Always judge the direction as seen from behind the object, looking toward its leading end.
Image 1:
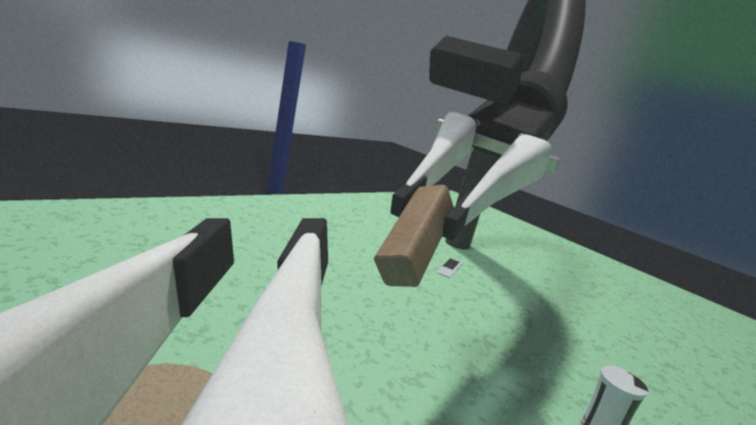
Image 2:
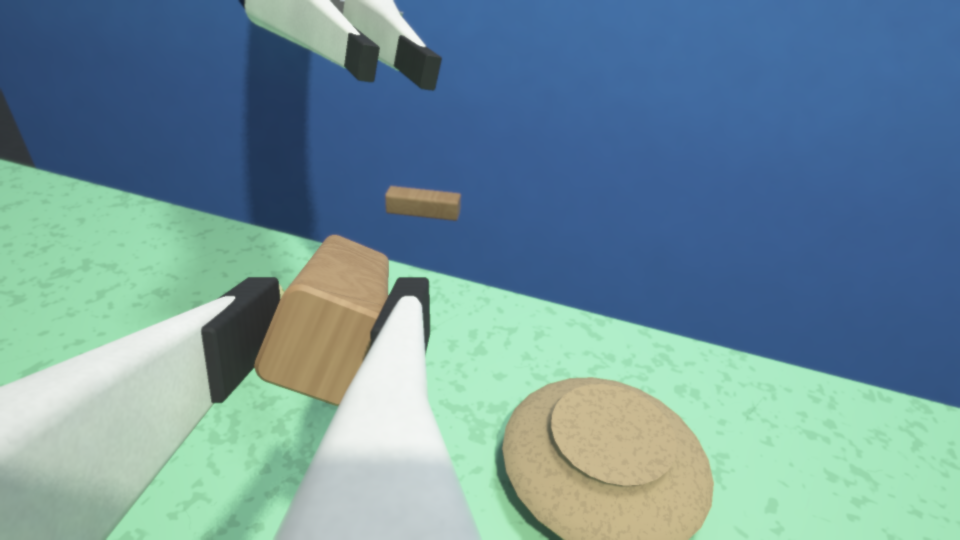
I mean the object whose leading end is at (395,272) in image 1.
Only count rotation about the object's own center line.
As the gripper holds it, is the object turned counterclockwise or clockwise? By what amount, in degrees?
Clockwise, 25 degrees
